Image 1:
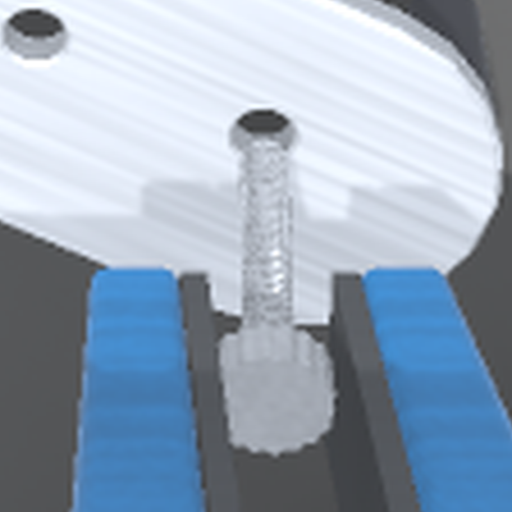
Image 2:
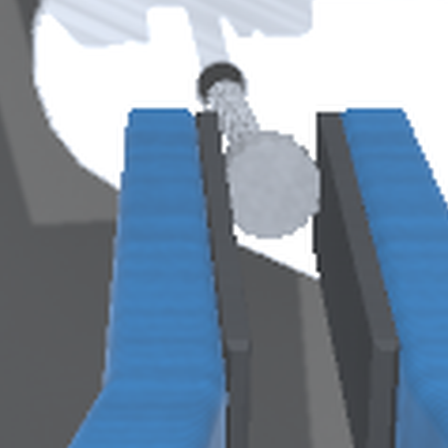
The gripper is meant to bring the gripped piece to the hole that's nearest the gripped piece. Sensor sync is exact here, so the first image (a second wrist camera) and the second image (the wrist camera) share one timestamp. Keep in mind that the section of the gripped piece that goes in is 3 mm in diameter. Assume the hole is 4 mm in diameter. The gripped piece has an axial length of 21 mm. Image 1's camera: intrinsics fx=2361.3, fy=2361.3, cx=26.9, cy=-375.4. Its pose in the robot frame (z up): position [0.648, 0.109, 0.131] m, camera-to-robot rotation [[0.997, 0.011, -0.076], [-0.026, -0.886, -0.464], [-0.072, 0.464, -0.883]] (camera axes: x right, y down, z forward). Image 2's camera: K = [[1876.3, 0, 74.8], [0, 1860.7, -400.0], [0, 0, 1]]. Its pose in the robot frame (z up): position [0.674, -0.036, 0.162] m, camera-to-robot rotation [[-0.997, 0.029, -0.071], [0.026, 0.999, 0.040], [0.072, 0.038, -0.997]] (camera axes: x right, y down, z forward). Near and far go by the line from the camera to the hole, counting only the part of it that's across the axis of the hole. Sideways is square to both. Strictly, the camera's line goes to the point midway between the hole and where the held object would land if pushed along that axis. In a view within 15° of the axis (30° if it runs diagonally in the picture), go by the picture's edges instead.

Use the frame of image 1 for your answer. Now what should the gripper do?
It's lined up and straight, so guide it straight in.
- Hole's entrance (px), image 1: (263, 137)
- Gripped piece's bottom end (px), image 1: (263, 156)
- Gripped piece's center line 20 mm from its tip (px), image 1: (270, 394)
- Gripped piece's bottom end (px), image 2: (225, 97)
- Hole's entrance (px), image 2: (221, 87)
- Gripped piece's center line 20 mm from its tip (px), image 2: (269, 186)
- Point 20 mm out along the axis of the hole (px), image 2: (264, 171)
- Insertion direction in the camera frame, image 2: [-0.07, -0.04, 1.00]
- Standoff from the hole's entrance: 2.1 mm
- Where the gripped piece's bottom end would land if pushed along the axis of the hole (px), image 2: (221, 89)
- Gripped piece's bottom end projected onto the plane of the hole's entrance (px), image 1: (263, 134)
